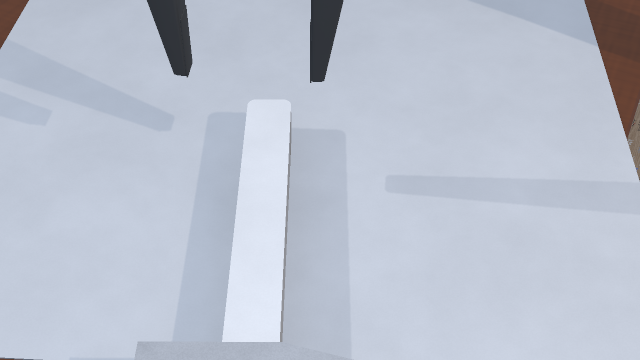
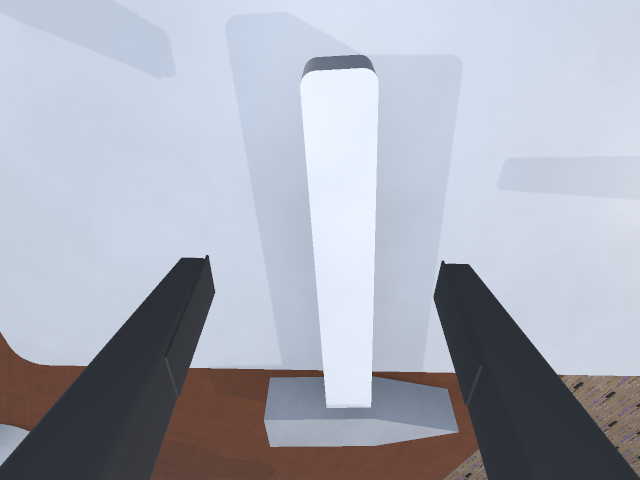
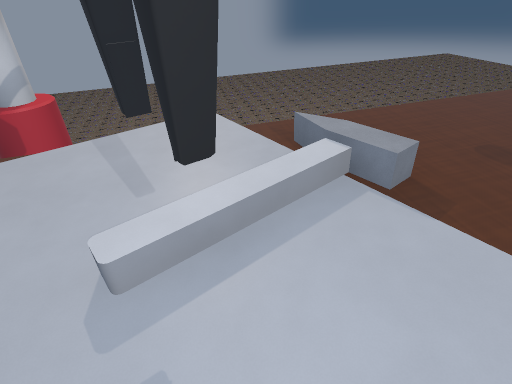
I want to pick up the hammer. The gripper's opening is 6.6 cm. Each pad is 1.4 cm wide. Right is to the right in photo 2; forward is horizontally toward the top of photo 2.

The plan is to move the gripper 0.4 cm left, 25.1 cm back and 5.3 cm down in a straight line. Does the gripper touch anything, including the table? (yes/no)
no
